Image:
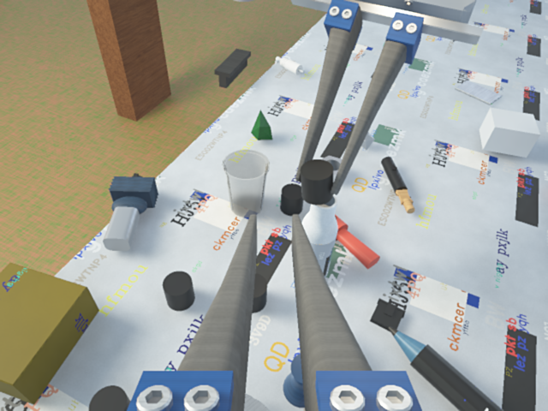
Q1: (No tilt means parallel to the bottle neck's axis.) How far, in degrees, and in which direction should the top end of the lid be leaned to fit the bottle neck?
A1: 8° to the right
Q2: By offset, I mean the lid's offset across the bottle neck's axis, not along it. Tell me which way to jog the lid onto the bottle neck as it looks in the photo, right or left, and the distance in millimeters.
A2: Right, 5 millimeters
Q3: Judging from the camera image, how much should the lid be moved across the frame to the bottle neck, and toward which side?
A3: 5 mm toward the right
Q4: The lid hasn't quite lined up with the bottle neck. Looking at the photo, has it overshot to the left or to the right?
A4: It has overshot to the left.
